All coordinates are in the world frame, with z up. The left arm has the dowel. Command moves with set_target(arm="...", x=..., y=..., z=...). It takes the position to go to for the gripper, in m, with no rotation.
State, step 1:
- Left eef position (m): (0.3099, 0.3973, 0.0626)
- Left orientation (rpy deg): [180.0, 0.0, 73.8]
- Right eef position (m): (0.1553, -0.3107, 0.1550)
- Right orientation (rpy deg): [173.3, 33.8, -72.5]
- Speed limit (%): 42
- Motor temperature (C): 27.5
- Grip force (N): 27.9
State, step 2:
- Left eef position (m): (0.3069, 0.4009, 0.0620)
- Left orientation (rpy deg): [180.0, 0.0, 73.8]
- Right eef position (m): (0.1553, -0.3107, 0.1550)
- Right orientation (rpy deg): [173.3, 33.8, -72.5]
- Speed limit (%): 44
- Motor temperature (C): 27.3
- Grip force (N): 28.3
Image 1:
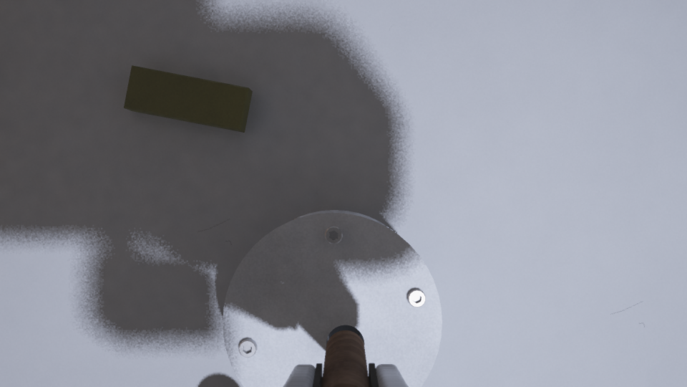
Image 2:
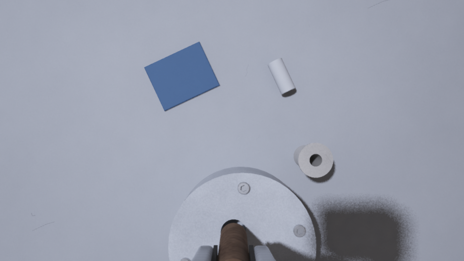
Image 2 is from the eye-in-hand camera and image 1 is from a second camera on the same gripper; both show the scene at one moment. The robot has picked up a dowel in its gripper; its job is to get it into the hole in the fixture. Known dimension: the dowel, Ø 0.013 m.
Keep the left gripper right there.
set_target(arm="left", x=0.3069, y=0.4009, z=0.0620)
